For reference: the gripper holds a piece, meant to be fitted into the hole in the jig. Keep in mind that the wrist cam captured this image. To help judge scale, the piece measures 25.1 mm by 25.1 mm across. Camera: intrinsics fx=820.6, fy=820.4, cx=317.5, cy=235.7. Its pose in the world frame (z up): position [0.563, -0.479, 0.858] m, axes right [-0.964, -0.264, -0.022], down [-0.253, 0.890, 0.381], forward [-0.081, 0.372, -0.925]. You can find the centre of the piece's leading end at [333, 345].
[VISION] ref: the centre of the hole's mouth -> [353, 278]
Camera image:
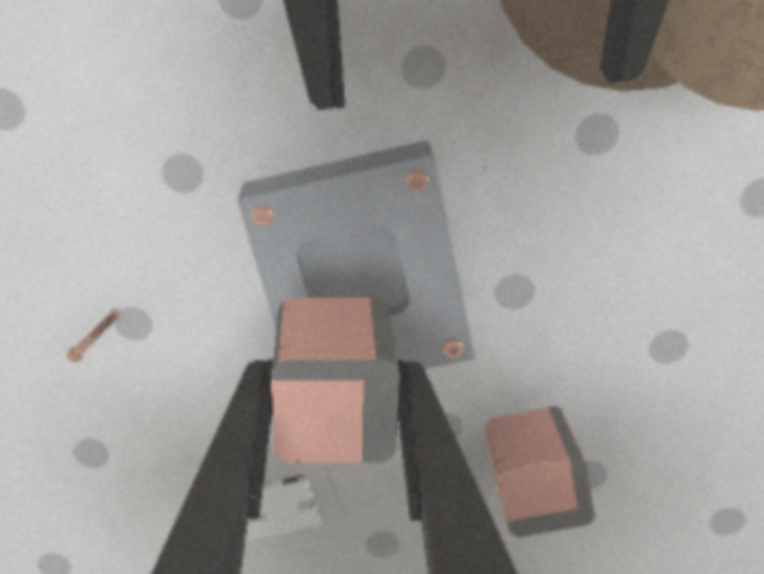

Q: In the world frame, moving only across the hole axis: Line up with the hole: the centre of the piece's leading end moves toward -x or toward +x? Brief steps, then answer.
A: Move to the right ≈ 5.2 mm, along [-0.96, -0.29, 0.00]
Move further from the camera ≈ 0.6 mm, along [-0.29, 0.96, 0.00]
x: 5.2 × -0.96 + 0.6 × -0.29 = -5.2 mm
=> -x
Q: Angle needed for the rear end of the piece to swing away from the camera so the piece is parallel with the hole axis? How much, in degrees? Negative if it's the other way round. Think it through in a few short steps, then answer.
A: If it were straight, the piece would be seen about 30° from end-on
It's seen about 32° from end-on
Its rear end leans 32 - 30 = 2° further from the camera, so its leading end points nearer to the camera
=> -2
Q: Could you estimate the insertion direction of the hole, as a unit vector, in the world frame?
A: [0.00, 0.00, -1.00]
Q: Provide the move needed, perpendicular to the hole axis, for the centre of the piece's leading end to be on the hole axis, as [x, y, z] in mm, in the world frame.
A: [-5.1, -0.9, 0.0]
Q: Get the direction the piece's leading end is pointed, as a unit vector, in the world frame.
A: [0.02, -0.03, -1.00]
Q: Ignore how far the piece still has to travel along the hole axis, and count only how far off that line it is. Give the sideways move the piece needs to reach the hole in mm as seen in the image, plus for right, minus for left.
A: +5.2 mm
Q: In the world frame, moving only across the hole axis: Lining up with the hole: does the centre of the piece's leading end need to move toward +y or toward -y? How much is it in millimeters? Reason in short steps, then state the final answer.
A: Move to the right ≈ 5.2 mm, along [-0.96, -0.29, 0.00]
Move further from the camera ≈ 0.6 mm, along [-0.29, 0.96, 0.00]
y: 5.2 × -0.29 + 0.6 × 0.96 = -0.9 mm
=> -y, 0.9 mm
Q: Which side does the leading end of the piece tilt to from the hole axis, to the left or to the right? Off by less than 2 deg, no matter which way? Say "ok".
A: ok
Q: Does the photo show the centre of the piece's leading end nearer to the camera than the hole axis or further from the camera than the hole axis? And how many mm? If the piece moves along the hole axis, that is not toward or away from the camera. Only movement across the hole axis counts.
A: nearer, 0.6 mm
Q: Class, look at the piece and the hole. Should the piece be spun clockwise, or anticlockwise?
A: anticlockwise
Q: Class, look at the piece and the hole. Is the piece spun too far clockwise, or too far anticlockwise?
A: clockwise
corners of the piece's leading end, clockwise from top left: [277, 297], [390, 297], [387, 391], [280, 391]
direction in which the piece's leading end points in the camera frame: [0.01, -0.41, 0.91]
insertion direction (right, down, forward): [0.02, -0.38, 0.92]
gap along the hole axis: 37.3 mm
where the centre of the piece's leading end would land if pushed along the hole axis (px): [334, 276]
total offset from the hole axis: 5.2 mm
